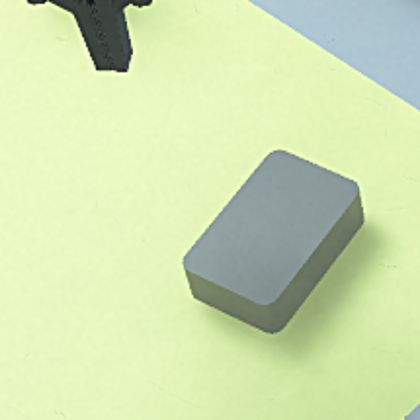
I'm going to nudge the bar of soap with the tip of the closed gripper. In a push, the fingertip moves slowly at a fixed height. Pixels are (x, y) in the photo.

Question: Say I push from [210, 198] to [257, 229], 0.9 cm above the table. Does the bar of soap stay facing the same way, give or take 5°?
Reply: Yes.
